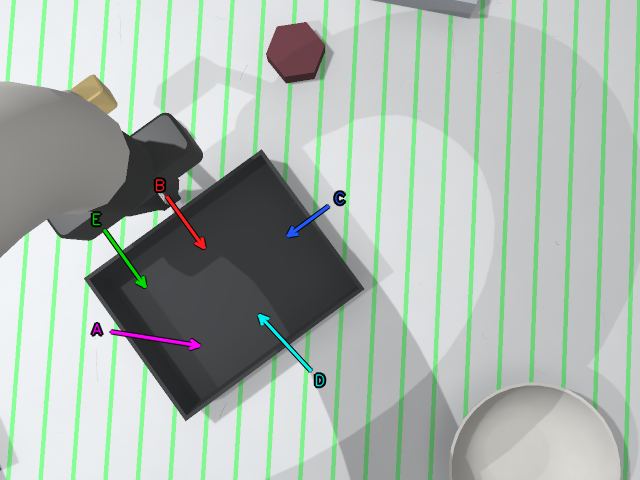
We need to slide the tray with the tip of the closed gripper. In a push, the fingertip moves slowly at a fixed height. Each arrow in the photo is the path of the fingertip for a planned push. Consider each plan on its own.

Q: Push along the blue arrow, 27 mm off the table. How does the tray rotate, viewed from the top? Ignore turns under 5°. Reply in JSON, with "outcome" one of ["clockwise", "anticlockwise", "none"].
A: {"outcome": "none"}

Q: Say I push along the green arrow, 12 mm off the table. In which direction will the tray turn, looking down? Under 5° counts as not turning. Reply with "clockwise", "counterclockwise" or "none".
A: counterclockwise

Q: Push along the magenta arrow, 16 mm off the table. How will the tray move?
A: It slides, and turns counterclockwise by about 20° (seen from above).
